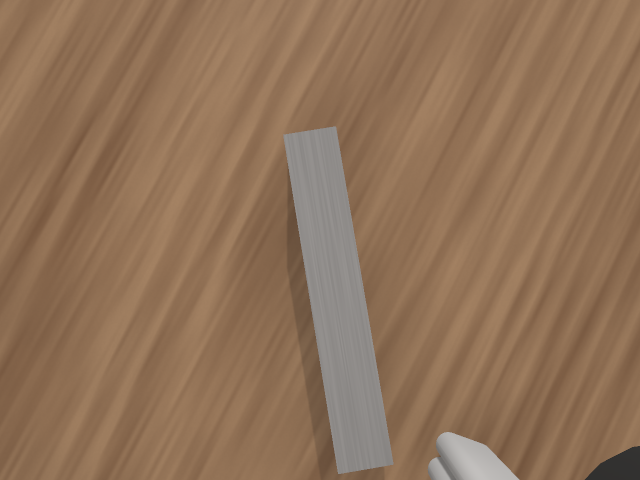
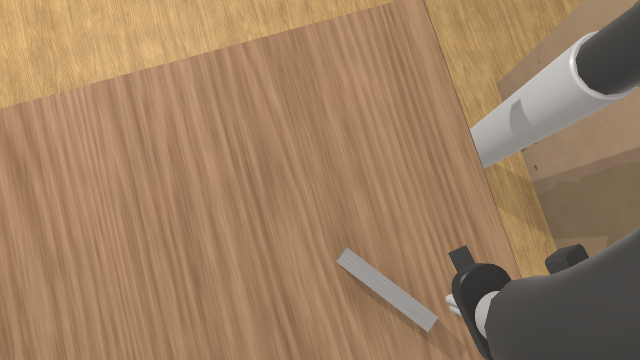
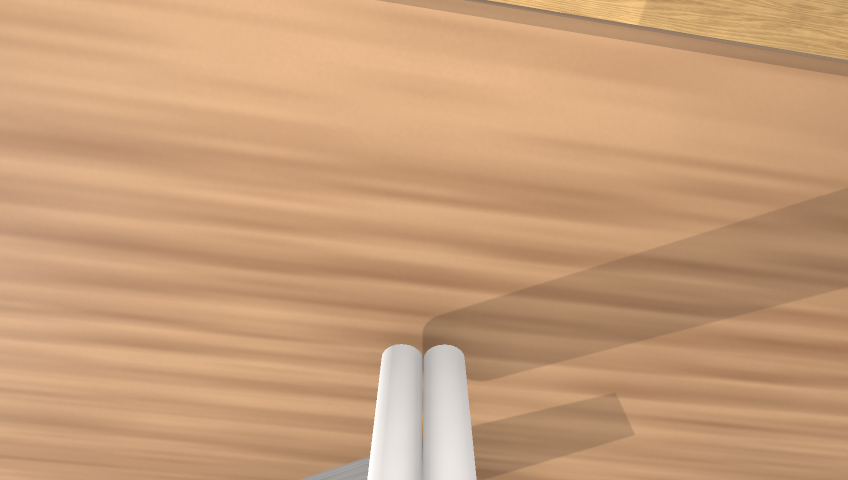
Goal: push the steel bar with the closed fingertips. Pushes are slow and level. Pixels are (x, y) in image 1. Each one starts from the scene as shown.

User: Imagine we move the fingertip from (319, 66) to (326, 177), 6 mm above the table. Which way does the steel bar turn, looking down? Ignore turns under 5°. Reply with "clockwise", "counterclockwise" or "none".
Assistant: none

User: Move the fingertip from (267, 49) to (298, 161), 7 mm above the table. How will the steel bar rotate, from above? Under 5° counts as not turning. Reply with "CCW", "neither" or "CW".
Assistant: neither

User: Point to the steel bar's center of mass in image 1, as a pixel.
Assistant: (335, 293)
